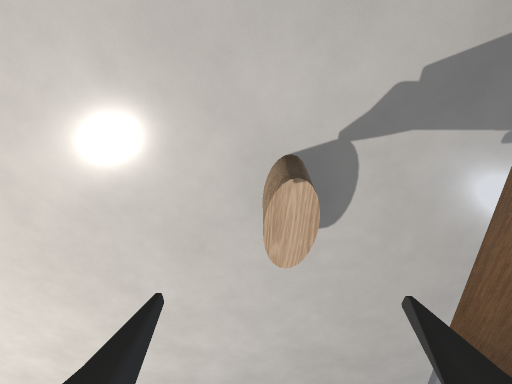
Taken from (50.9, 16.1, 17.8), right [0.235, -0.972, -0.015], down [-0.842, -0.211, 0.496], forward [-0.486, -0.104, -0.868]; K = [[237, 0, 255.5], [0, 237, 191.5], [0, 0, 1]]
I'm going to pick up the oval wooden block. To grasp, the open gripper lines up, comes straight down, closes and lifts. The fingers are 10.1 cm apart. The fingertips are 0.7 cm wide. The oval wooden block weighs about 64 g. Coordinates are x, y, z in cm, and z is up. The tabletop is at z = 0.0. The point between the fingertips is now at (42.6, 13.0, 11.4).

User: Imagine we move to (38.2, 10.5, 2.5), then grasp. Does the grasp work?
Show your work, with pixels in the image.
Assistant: Open fingertips: (228, 242) and (348, 243)
Their height above the table: 2.5 cm
Way in: clear.
The fingers overlap it by 1.7 cm from their tips.
Width at the pads: 3.0 cm
Once gripped, the pads press on it about 20° from head-on.
Weight: about 64 g
Center of mass: (287, 211), 2.9 cm horizontally from the middle of where it's gripped
The pads can hold that.
Answer: Yes.

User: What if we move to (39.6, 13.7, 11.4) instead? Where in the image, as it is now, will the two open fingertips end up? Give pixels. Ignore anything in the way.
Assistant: (145, 333) and (356, 336)

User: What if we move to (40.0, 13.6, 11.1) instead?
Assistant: (150, 325) and (361, 327)

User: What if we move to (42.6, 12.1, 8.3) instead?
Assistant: (201, 250) and (390, 252)
